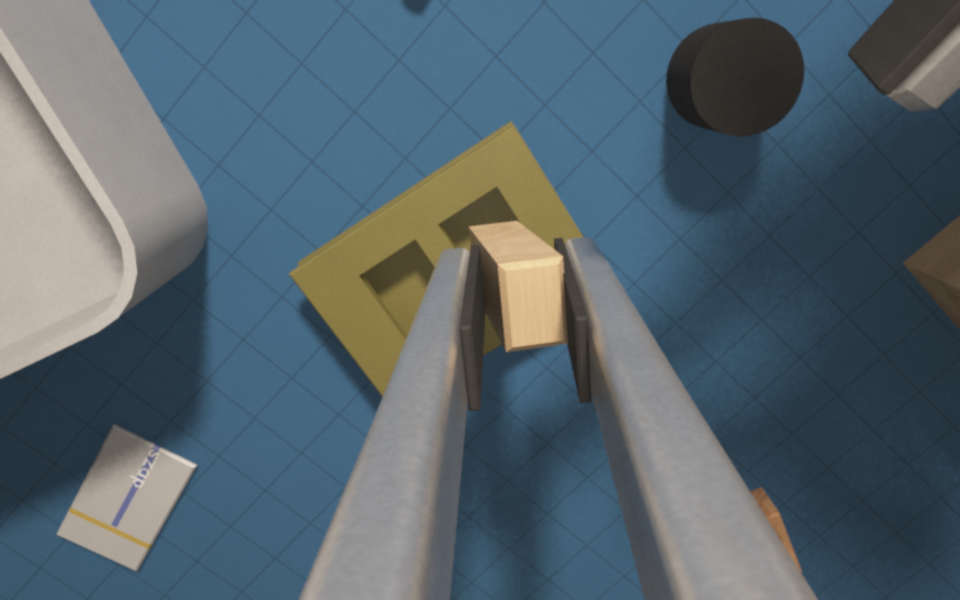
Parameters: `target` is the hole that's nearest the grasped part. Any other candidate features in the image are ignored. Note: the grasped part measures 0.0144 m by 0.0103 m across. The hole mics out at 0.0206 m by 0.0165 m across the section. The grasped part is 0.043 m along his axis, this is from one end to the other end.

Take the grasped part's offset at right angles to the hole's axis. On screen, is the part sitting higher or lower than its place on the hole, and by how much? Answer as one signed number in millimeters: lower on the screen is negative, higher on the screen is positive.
+1.1 mm

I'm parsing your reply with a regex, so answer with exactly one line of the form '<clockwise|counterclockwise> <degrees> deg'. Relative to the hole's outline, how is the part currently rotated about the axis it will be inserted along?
clockwise 28 deg

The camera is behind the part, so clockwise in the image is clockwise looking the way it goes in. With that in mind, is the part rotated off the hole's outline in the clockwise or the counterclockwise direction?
It's rotated off in the clockwise direction.

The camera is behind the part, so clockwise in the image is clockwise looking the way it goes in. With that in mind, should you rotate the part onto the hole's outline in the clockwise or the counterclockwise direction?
Rotate it in the counterclockwise direction.

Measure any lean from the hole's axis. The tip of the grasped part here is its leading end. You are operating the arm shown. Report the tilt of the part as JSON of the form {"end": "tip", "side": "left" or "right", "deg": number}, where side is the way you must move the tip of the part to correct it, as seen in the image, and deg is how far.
{"end": "tip", "side": "right", "deg": 6}

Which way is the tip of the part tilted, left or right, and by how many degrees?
Left, 6 degrees

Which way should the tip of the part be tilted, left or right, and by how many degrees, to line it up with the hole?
Right, 6 degrees

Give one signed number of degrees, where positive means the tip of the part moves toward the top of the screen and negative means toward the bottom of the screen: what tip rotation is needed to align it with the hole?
4

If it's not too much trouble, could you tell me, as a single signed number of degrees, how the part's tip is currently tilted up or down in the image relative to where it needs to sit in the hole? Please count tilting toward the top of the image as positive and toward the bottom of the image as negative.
-4°
